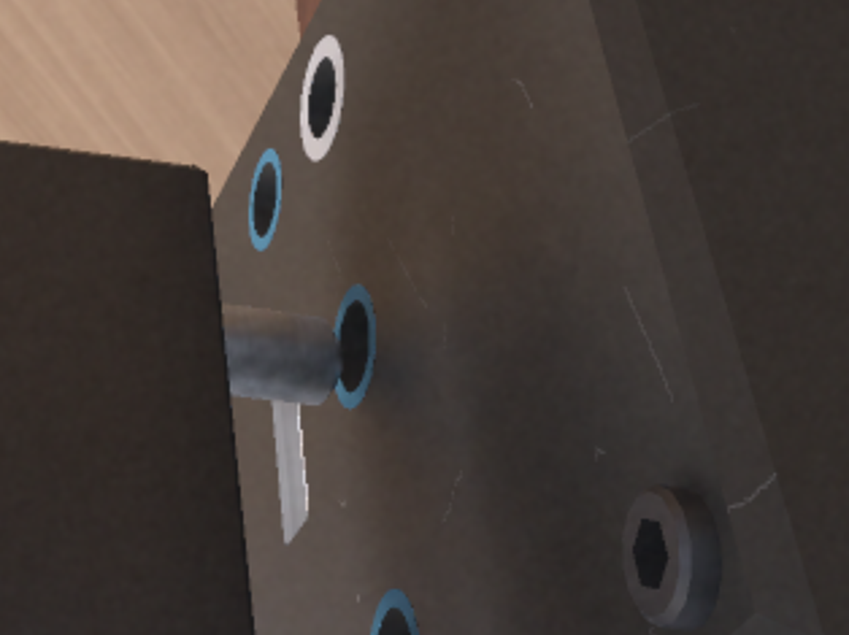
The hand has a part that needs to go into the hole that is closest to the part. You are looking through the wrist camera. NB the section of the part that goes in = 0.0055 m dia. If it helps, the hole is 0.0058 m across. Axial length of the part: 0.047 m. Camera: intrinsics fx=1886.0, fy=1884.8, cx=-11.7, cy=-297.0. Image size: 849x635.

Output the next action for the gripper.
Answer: Swing the part's tail end 8 deg away from the camera, pivoting on its tip. Shift the part 1.3 mm up in the image and 1.0 mm toward the camera. Then guide it straight in.
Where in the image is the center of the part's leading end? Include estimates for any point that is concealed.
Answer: (327, 362)
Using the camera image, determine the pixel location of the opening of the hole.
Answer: (353, 345)
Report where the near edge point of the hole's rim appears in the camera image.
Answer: (369, 348)
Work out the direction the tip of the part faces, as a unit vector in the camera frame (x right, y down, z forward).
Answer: [0.94, 0.21, 0.26]
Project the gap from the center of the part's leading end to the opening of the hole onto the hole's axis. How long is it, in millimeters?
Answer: 1.3 mm
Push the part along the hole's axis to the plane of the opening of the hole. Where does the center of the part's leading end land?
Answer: (346, 365)
